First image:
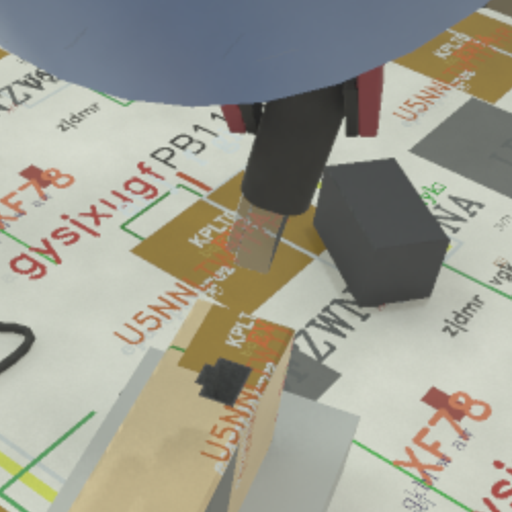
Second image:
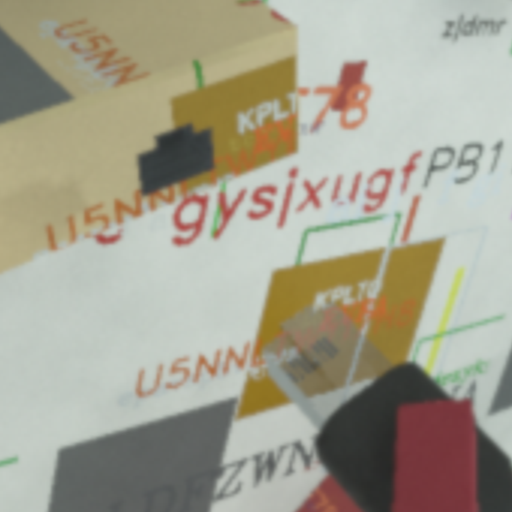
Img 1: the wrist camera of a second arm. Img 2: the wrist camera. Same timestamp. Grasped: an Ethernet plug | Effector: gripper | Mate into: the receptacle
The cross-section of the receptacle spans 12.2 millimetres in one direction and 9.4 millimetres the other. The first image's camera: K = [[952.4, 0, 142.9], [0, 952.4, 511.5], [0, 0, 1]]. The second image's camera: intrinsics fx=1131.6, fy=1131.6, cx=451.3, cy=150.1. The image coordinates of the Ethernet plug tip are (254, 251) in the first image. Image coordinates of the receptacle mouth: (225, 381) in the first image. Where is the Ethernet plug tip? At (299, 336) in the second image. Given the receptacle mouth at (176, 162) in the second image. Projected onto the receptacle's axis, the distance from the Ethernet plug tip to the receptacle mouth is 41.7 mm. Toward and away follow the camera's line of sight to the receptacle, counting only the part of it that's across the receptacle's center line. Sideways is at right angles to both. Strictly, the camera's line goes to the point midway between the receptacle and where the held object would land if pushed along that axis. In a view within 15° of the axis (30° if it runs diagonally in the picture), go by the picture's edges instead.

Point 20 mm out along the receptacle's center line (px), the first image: (235, 315)
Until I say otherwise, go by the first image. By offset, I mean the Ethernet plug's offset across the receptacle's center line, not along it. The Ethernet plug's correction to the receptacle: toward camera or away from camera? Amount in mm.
Away from camera, 6 mm.
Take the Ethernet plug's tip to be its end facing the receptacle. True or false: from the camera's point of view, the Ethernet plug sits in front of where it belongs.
True
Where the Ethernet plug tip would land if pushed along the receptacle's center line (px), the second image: (149, 189)
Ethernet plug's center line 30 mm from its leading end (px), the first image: (304, 108)
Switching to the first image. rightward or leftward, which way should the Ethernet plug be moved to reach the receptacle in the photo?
leftward
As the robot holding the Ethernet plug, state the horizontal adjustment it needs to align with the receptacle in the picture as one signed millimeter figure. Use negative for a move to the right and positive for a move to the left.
+2 mm
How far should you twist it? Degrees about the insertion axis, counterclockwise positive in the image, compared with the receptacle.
-10.9
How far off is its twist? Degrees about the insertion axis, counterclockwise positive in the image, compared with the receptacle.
+10.9
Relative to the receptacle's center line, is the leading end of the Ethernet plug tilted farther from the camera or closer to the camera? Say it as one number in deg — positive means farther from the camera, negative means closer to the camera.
0.3
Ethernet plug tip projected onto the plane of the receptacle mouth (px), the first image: (231, 401)
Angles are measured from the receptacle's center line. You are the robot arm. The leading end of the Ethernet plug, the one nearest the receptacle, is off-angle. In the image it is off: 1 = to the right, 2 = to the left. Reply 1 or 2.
2
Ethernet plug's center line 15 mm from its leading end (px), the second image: (366, 409)
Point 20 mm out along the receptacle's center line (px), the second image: (244, 224)
